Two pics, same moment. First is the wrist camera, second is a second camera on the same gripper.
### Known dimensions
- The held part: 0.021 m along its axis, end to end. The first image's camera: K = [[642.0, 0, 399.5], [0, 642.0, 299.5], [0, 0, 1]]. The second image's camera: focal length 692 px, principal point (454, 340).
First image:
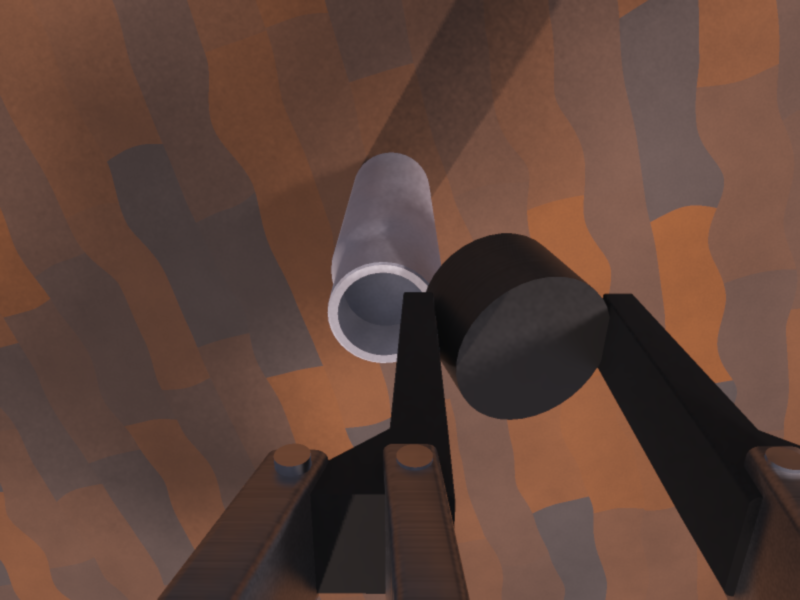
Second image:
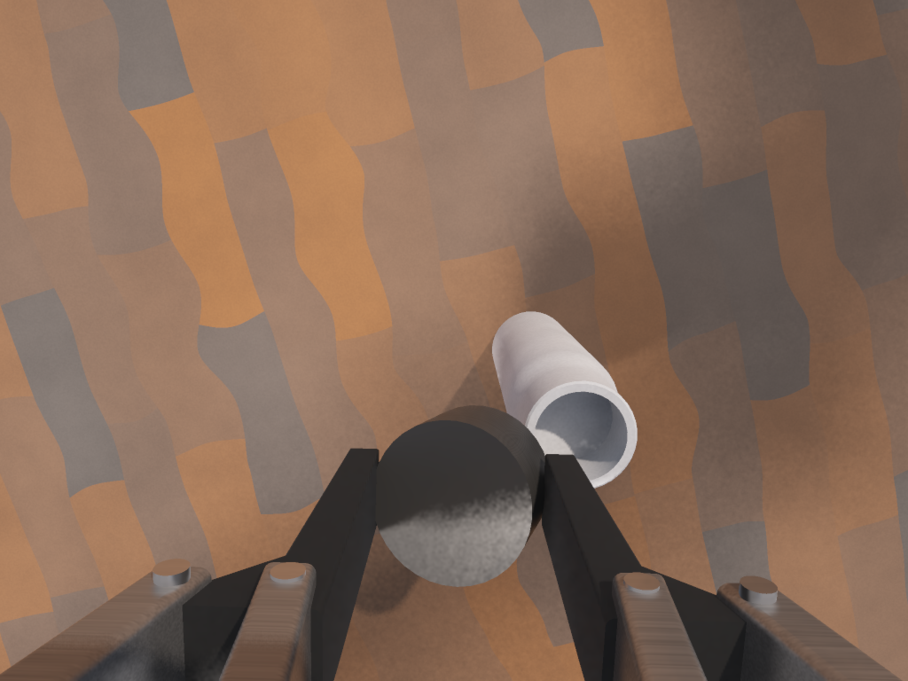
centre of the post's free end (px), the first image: (383, 315)
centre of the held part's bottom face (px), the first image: (491, 301)
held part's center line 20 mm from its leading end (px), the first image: (532, 348)
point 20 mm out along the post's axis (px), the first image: (381, 355)
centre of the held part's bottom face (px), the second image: (477, 478)
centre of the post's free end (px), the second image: (580, 437)
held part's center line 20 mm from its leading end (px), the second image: (451, 502)
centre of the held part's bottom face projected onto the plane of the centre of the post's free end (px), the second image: (476, 465)
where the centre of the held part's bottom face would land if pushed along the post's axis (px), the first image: (486, 286)
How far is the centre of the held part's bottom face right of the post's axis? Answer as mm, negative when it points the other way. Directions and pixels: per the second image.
-26.1
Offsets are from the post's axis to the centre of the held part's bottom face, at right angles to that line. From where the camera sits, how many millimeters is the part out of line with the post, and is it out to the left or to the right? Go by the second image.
26.1 mm, to the left
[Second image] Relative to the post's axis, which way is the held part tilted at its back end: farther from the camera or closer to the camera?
closer
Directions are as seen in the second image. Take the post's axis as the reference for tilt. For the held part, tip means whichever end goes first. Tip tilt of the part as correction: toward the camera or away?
As correction, the tip should be tilted 11° toward the camera.
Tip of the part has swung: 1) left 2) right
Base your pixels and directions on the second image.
2
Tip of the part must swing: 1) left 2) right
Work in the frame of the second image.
1
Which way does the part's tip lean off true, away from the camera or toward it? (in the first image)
Toward
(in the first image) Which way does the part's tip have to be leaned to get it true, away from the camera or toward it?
Away
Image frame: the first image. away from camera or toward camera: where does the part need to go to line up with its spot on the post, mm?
away from camera, 4.6 mm
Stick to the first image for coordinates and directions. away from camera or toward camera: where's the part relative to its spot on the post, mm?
toward camera, 4.6 mm
